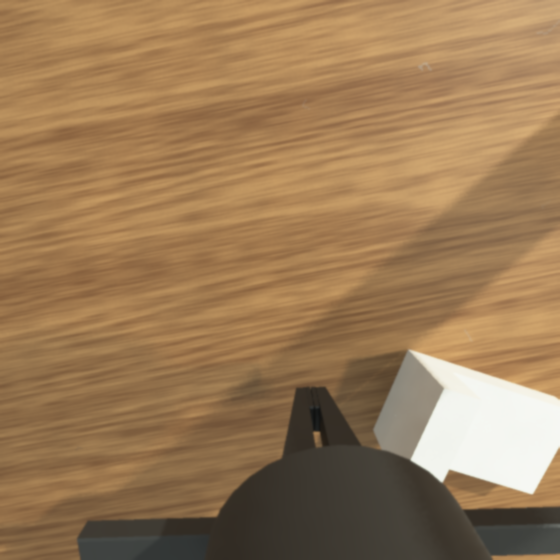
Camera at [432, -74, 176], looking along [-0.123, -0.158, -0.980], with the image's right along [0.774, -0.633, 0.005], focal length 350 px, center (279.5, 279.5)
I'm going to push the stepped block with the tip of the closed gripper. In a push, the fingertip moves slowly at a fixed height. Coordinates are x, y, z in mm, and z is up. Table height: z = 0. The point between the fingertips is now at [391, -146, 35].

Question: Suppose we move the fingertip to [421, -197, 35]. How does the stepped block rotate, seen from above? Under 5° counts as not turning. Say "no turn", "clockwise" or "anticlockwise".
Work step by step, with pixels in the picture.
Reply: The push goes from [310, 397] to [431, 438].
In the picture, it goes mostly right.
The center of mass is at [460, 422]. Projected to the push's height, it's at [484, 451].
The push's line passes through the center of mass.
Pushing right, through the center of mass, slides it with almost no turn.
Answer: no turn
